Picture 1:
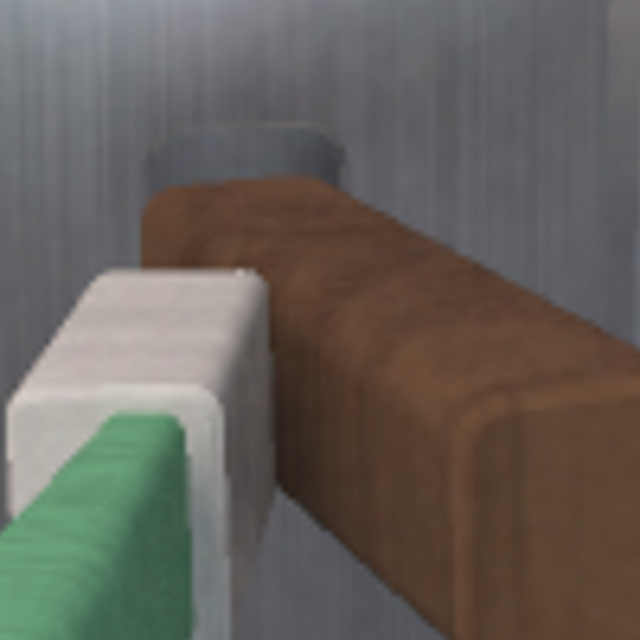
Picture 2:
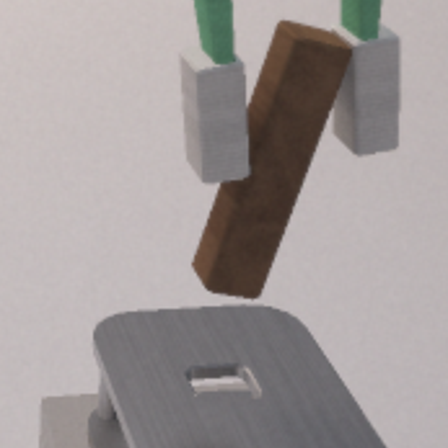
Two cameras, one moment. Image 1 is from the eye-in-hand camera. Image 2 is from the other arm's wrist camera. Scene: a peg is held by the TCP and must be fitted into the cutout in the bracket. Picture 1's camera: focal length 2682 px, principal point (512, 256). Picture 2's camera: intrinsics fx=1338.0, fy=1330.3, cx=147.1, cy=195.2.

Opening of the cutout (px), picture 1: (247, 223)
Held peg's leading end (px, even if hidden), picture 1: (239, 278)
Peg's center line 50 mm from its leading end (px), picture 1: (586, 521)
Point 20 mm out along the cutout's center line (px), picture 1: (263, 291)
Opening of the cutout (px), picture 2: (223, 382)
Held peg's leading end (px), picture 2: (224, 283)
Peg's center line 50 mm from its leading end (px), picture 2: (314, 38)
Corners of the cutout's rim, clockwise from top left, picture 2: (184, 367), (243, 363), (263, 397), (201, 402)
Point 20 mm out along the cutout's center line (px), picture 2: (232, 293)
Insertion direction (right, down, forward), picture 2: [-0.07, 0.91, 0.42]
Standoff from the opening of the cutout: 21.8 mm
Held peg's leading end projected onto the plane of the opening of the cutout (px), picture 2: (214, 379)
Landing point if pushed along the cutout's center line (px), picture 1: (225, 206)
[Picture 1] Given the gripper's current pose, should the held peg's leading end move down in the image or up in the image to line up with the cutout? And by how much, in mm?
Down, 1.2 mm
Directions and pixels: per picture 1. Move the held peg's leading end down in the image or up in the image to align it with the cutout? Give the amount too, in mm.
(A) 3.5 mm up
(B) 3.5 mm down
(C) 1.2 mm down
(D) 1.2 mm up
C
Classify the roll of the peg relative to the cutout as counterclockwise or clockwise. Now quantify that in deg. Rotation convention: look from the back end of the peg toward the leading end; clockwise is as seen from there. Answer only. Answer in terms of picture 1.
Counterclockwise, 1°
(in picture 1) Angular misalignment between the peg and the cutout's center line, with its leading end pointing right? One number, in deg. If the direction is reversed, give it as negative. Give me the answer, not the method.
-14
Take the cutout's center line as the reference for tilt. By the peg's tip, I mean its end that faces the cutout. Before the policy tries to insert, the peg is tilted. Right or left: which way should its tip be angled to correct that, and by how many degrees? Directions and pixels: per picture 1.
Right, 14 degrees
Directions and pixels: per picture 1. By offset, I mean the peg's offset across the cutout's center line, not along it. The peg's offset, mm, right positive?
-1.4 mm
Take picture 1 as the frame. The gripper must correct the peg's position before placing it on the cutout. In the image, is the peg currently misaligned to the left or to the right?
To the left
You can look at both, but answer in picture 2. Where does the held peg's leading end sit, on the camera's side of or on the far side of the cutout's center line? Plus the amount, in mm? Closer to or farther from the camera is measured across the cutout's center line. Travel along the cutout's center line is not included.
Far side, 0.6 mm
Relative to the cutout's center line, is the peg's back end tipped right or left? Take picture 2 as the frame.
Right
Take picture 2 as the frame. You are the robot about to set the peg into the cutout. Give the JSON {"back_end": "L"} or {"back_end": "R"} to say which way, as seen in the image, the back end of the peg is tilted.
{"back_end": "R"}
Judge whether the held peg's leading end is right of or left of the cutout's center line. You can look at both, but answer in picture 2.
Left
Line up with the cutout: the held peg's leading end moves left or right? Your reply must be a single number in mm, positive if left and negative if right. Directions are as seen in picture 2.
-1.7
